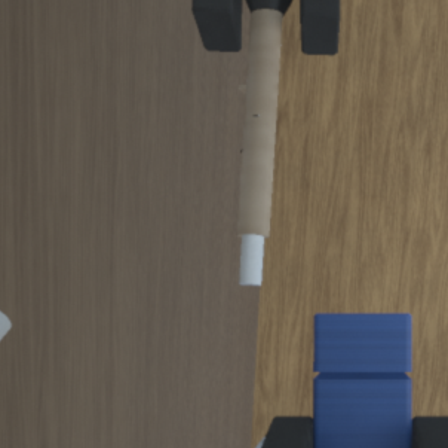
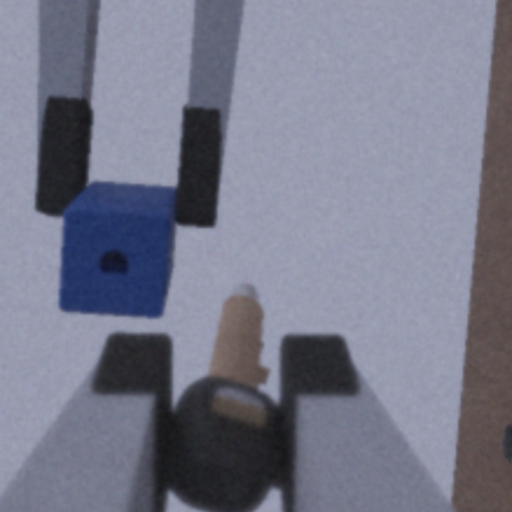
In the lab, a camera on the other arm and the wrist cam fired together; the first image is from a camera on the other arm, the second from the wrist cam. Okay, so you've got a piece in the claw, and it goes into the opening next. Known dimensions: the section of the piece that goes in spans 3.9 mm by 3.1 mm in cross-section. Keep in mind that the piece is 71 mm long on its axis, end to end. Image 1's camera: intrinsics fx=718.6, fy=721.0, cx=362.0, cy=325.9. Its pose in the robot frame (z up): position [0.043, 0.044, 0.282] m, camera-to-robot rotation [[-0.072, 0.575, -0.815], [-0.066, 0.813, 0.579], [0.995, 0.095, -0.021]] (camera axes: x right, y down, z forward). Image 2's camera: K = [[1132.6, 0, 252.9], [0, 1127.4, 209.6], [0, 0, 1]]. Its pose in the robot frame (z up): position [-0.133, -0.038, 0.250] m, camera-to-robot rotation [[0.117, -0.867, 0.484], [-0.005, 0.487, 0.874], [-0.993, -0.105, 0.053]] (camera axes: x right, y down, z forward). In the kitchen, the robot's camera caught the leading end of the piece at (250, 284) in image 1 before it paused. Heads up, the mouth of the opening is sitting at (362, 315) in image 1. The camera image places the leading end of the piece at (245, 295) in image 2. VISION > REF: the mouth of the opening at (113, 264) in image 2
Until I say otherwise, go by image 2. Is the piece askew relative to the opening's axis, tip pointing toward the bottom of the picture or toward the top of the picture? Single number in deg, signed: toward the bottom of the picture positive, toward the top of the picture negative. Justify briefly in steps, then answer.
Tip at (245, 295)
50 mm back along its center line: (229, 408)
If it were straight, that would be at (255, 404)
The difference has a component of 4.2 px toward the bottom of the picture
At about 9.35 px/mm, that's 4.2 / 9.35 = 0.4 mm
Its tail end leans asin(0.4 / 50) = 0° that way
=> 0

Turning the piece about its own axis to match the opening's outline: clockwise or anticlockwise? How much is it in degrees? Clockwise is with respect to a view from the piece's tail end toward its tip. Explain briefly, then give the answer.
Across its tip, its midline runs from (232, 291) to (257, 299)
Matched to the opening, that would run from (232, 294) to (258, 296)
So it's rolled about 14° clockwise
=> anticlockwise, 14°

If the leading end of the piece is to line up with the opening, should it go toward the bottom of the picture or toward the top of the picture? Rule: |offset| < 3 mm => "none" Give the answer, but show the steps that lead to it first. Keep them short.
Tip at (245, 295), opening at (113, 264)
Gap along the axis ≈ 5.5 mm
Pushed straight in, it lands at (244, 287)
Its miss has a component of 23.8 px toward the bottom of the picture
Scale that way ≈ 6.48 px/mm
Offset = 23.8 / 6.48 = 3.7 mm
=> up

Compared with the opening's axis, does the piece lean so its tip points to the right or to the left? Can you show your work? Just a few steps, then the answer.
Tip at (245, 295)
50 mm back along its center line: (229, 408)
If it were straight, that would be at (255, 404)
The difference has a component of 26.5 px to the left
At about 9.75 px/mm, that's 26.5 / 9.75 = 2.7 mm
Its tail end leans asin(2.7 / 50) = 3° that way, so its tip points to the right
=> right
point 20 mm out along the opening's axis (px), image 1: (362, 200)
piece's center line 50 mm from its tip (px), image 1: (267, 7)
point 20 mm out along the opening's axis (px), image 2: (99, 294)
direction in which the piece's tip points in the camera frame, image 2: [0.03, -0.16, 0.99]
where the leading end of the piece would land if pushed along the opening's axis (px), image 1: (249, 316)

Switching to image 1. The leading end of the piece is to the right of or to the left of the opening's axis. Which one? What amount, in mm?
left, 19.6 mm

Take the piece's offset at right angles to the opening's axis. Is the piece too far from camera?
Yes

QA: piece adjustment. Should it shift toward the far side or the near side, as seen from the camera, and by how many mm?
Near side, 3.7 mm

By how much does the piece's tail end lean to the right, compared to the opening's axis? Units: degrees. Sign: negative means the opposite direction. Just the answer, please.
+3
